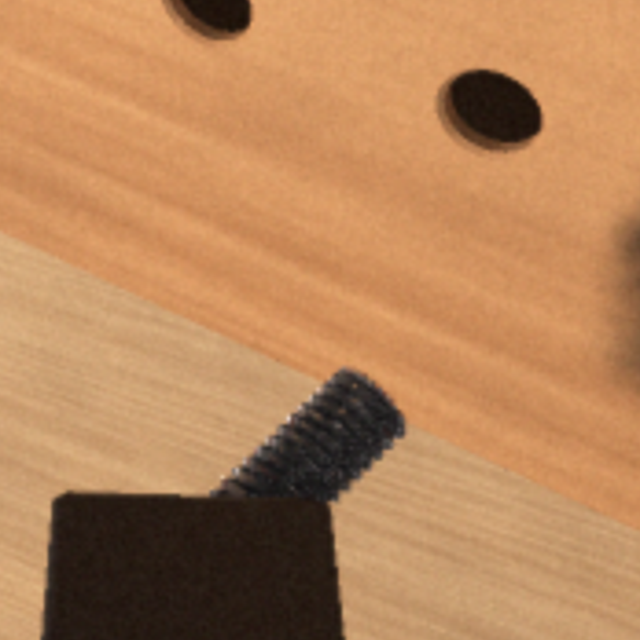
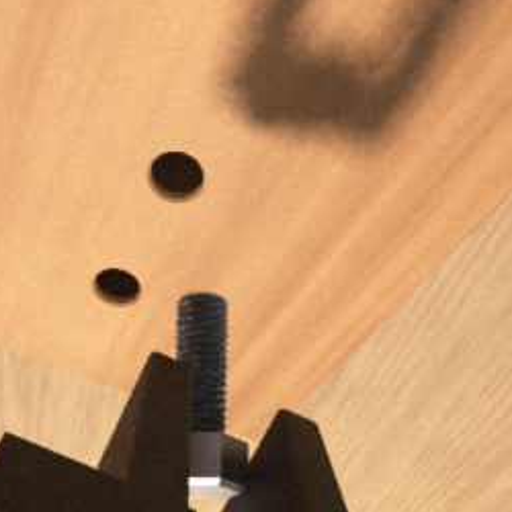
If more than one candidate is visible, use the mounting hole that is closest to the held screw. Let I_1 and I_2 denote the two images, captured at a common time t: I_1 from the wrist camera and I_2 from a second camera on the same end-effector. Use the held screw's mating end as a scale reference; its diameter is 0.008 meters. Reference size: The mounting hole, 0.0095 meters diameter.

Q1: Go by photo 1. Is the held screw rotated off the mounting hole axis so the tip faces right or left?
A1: right
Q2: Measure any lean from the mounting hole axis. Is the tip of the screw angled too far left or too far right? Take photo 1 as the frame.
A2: Too far right
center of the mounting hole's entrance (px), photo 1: [490, 115]
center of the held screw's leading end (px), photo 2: [202, 302]
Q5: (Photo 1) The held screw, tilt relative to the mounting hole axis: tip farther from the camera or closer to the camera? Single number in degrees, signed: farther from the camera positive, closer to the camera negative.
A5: -16
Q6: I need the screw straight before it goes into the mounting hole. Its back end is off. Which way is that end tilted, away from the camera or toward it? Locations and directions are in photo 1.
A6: Away from the camera.
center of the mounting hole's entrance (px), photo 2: [176, 177]
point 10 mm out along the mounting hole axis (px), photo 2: [169, 213]
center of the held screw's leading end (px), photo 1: [374, 399]
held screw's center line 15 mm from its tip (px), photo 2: [200, 396]
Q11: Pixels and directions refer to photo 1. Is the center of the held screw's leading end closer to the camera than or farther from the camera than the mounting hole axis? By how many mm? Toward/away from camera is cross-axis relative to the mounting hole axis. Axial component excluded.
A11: 7 mm farther
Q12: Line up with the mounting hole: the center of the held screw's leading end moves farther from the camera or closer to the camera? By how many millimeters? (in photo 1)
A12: 7 mm closer
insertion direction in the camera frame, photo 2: [0.11, -0.80, 0.59]
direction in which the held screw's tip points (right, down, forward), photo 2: [0.03, -0.96, 0.26]
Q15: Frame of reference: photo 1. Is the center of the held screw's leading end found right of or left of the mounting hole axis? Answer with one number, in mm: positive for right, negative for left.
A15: +4
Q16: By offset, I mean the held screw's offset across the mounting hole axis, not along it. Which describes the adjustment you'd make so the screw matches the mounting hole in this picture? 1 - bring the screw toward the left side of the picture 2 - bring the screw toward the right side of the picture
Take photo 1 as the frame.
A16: 1
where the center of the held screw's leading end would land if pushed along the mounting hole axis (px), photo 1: [497, 179]
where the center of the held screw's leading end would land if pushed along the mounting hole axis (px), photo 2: [220, 184]
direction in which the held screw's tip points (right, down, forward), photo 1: [0.72, -0.63, 0.29]
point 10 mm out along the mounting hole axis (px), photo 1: [450, 183]
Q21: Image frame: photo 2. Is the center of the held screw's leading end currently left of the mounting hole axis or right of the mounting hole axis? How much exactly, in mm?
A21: 8 mm right
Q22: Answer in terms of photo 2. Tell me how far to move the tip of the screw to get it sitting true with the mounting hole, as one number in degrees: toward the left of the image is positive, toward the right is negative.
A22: -7°
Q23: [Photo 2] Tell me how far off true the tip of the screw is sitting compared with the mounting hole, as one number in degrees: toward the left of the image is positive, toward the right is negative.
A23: 7°
